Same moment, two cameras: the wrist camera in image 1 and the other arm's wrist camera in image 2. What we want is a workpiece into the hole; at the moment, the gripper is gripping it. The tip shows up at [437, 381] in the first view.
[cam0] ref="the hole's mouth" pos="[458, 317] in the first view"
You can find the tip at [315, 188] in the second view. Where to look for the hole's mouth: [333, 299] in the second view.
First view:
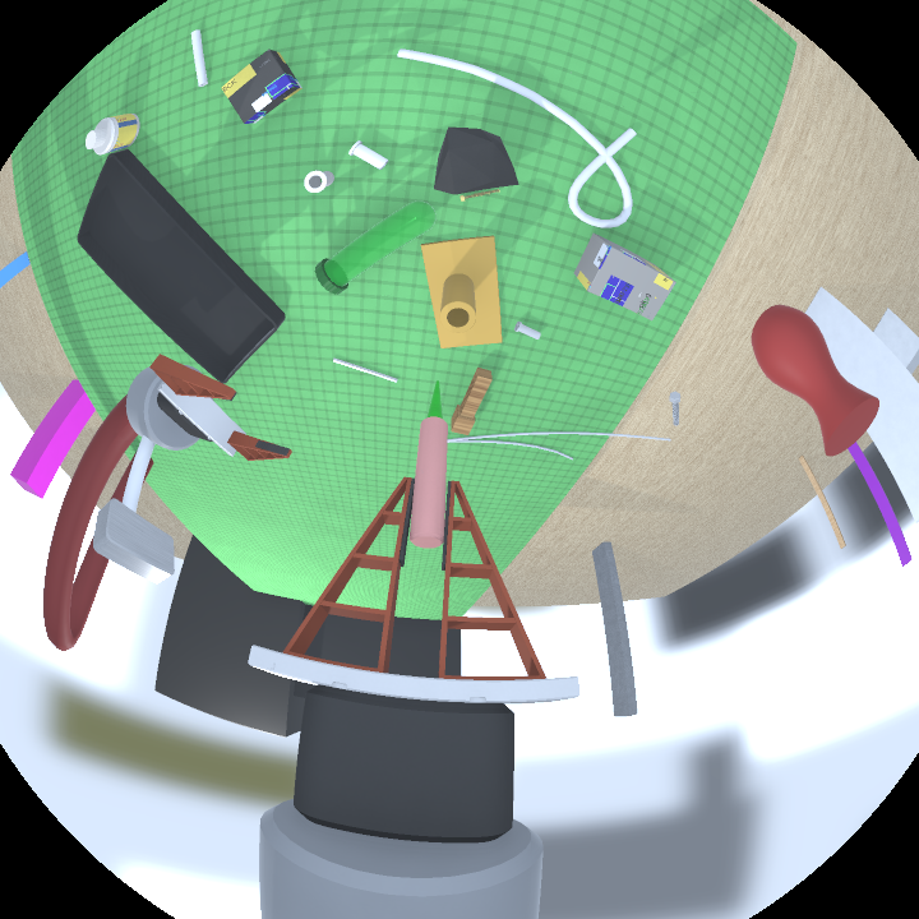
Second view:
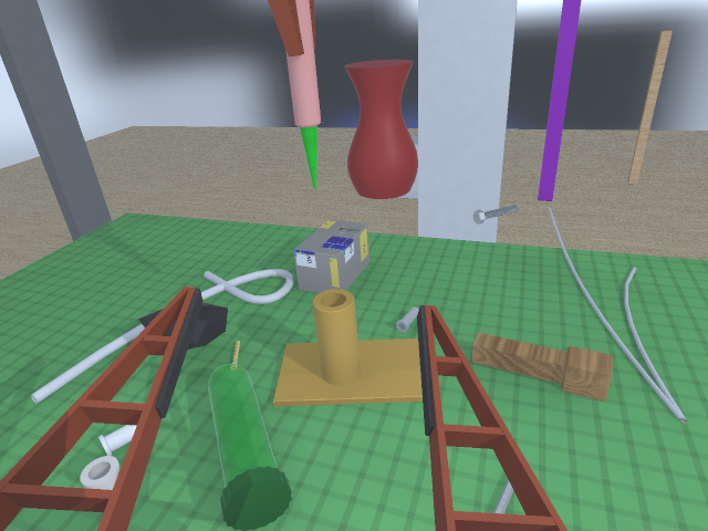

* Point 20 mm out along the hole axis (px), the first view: [457, 332]
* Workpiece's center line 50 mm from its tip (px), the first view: [431, 462]
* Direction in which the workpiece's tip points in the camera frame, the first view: [0.00, -0.78, 0.63]
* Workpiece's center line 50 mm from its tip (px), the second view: [302, 76]
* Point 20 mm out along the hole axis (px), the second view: [330, 268]
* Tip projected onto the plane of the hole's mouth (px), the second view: [328, 309]
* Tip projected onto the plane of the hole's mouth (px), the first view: [443, 316]
